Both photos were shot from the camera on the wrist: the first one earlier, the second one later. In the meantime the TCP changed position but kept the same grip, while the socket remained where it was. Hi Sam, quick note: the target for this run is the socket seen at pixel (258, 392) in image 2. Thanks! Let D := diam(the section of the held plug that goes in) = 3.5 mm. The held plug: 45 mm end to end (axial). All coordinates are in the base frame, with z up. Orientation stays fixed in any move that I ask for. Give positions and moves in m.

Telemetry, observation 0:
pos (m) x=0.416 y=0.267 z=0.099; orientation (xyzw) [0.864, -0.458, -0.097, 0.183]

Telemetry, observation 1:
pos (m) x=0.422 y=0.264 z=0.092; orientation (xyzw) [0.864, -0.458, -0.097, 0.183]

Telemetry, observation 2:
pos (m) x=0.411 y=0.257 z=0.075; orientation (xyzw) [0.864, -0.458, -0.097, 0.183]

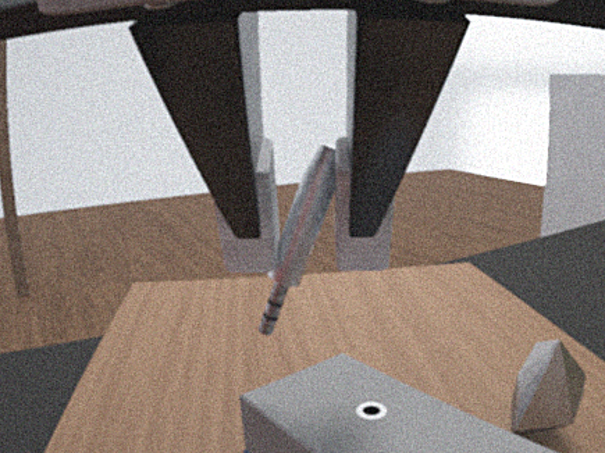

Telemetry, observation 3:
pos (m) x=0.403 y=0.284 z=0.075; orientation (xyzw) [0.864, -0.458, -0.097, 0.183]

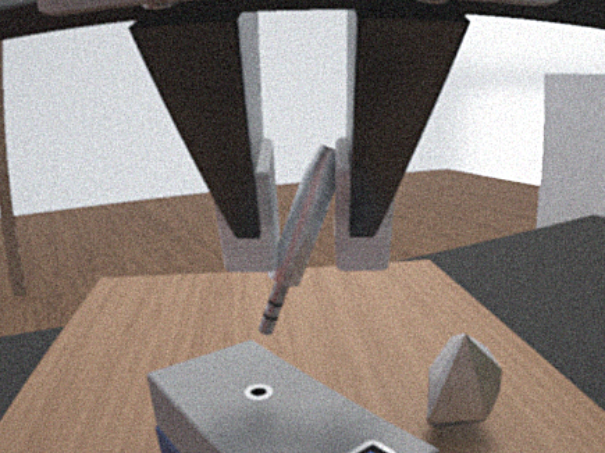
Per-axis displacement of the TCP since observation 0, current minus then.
x=-0.013 y=0.017 z=-0.024
